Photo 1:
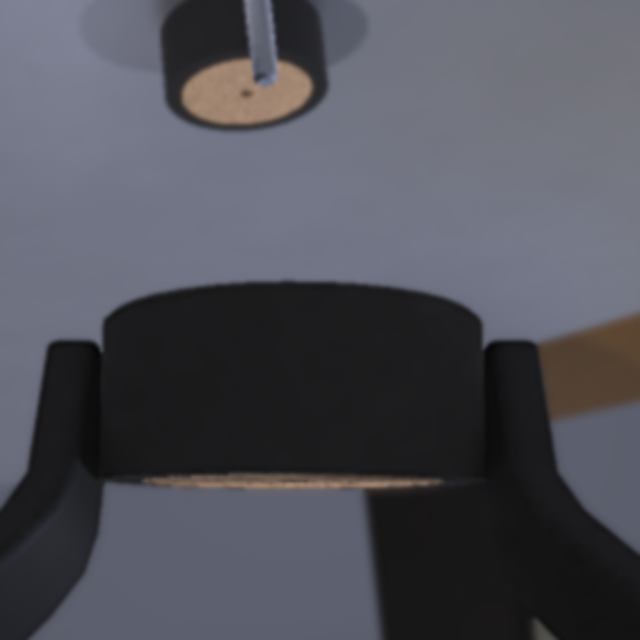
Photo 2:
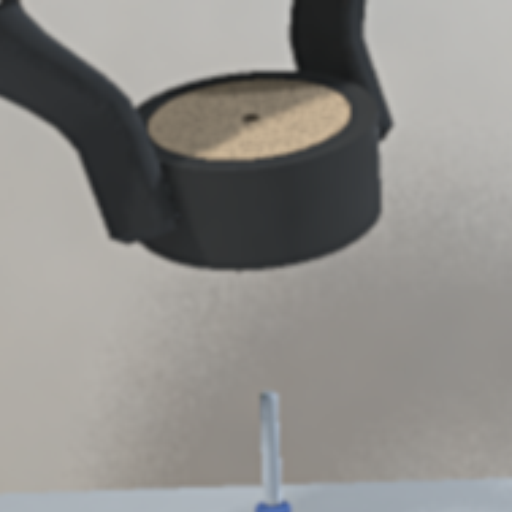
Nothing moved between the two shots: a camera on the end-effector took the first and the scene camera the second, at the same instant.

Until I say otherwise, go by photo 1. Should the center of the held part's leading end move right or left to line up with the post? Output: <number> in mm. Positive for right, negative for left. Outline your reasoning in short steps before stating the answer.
Leading end at (292,324), post at (266,82)
Gap along the axis ≈ 32.3 mm
Pushed straight on, it lands at (266,77)
Its miss has a component of 1.0 px right
Scale that way ≈ 7.91 px/mm
Offset = 1.0 / 7.91 = 0.1 mm
=> -0.1
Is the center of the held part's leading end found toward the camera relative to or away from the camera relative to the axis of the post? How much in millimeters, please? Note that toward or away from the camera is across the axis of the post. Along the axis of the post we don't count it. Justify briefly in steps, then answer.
Photo 1: leading end at (292,324), post at (266,82)
Photo 2: leading end at (257,219), post at (268,392)
Let g be the gap along the axis, d the offset away from photo 1's camera, and s the offset to the right in photo 1
s ≈ 0.1 mm
In photo 1 it looks 27.7 mm out along the axis: 0.88 g + 0.48 d = 27.7
In photo 2 it looks 30.6 mm out along the axis: 0.94 g - 0.26 d + 0.23 s = 30.6
Solving: g = 32.2 mm, d = -1.3 mm
=> Toward, 1.3 mm
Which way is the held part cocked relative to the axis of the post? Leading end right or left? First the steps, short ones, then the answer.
Leading end at (292,324)
10 mm back along its center line: (292,407)
If it were straight, that would be at (301,406)
The difference has a component of 8.7 px left
At about 8.48 px/mm, that's 8.7 / 8.48 = 1.0 mm
Its rear end leans asin(1.0 / 10) = 6° that way, so its leading end points right
=> Right
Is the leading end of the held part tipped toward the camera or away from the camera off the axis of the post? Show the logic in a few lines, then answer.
If it were straight, the held part would be seen about 75° from end-on
It's seen about 79° from end-on
Its rear end leans 79 - 75 = 4° away from the camera, so its leading end points toward the camera
=> Toward
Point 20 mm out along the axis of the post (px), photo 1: (281,231)
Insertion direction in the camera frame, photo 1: [-0.10, -0.98, 0.20]
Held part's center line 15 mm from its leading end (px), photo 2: (250,139)
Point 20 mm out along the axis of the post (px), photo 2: (263,287)
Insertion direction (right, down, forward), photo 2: [0.06, 0.87, 0.49]
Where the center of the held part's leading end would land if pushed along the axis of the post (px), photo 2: (264,391)
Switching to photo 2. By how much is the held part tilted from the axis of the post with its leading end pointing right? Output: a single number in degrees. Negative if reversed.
2
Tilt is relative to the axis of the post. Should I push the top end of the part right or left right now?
Right
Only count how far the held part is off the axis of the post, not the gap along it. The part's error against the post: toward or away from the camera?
Away
